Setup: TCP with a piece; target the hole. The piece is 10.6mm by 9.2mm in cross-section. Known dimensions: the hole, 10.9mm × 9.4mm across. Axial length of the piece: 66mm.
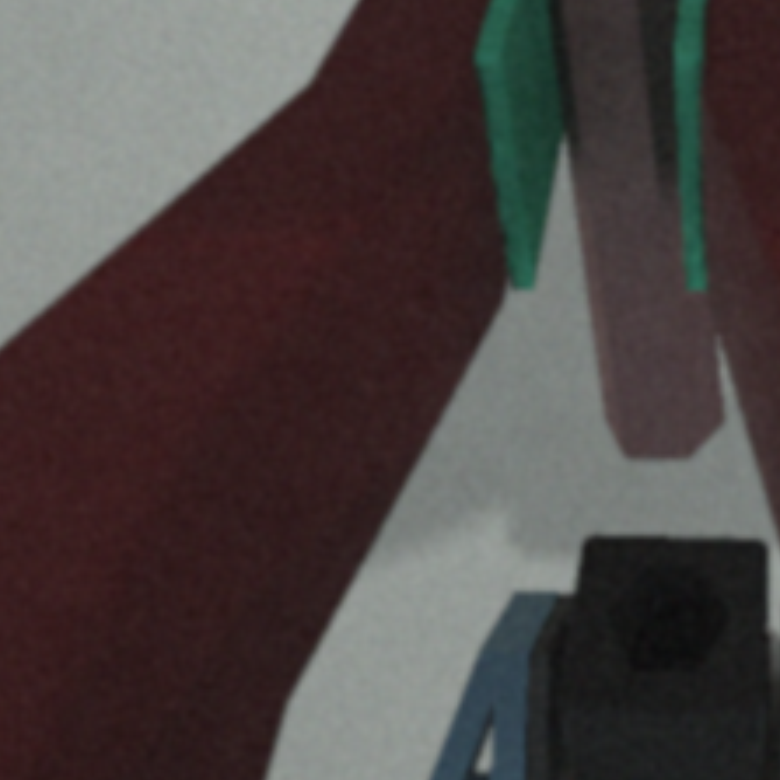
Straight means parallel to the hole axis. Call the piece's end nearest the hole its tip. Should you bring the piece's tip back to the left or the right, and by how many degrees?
The left, 2°

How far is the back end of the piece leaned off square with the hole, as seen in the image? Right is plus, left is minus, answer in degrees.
-2°

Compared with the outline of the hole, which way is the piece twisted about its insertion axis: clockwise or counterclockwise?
It's twisted clockwise.

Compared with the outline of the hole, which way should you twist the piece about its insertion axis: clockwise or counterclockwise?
Twist it counterclockwise.

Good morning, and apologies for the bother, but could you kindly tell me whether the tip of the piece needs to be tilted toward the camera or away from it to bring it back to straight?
Away

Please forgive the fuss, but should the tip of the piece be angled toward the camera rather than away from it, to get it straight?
No

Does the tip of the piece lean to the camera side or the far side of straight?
It leans to the camera side, by 10°.

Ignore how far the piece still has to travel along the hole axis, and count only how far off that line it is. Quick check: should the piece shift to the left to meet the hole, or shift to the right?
It should shift to the left.

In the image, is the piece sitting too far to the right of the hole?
Yes

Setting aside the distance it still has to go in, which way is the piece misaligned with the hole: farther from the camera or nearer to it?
Farther

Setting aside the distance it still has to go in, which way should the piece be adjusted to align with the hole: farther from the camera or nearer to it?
Nearer

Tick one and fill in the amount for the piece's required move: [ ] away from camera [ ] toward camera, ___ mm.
Toward camera, 9 mm
